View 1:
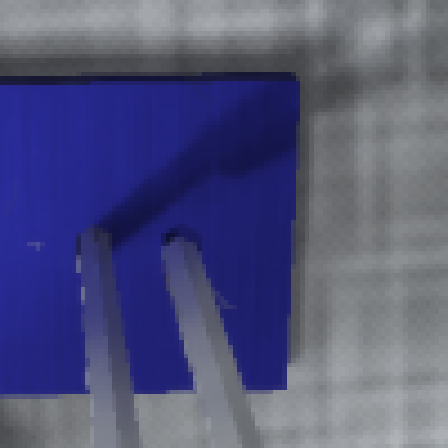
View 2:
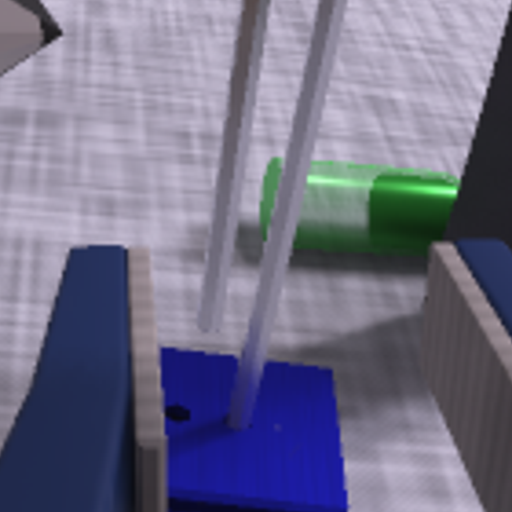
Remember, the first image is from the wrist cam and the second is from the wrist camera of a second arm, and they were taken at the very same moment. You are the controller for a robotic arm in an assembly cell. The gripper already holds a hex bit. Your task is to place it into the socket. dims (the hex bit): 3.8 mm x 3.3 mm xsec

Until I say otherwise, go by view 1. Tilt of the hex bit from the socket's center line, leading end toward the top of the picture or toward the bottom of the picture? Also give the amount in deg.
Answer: 6° up
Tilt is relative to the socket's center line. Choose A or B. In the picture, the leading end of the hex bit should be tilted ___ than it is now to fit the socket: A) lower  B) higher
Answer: A
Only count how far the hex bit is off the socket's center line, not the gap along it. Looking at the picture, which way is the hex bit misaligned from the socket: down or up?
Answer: Up
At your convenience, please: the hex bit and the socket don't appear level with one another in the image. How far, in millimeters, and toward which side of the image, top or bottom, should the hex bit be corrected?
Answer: Toward the bottom, 3.3 mm
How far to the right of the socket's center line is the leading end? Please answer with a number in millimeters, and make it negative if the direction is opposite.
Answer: -1.7
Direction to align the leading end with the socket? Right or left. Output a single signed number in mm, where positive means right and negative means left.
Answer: 1.7
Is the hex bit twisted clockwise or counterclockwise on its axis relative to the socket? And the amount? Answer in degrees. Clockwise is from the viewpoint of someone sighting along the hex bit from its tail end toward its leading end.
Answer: Hard to tell from this view: probably between 10° clockwise and 20° counterclockwise. A closer look or another angle would help.
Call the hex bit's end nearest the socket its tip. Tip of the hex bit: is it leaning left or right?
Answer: Left.
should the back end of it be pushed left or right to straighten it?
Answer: left
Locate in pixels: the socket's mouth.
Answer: (181, 244)
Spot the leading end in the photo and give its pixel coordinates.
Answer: (179, 256)
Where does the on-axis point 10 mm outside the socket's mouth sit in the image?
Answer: (189, 268)
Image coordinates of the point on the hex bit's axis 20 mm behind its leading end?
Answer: (203, 336)
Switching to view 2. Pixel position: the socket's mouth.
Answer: (176, 413)
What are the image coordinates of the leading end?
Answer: (208, 326)
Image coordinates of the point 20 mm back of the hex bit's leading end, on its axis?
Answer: (227, 194)
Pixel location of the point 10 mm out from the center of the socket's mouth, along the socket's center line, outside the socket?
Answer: (186, 361)
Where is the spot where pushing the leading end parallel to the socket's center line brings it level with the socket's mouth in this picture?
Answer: (187, 429)
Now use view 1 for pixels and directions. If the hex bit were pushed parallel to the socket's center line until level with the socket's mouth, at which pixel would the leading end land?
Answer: (166, 212)
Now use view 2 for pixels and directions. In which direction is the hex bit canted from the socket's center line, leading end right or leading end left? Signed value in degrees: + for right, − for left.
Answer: 2
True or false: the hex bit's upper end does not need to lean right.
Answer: false
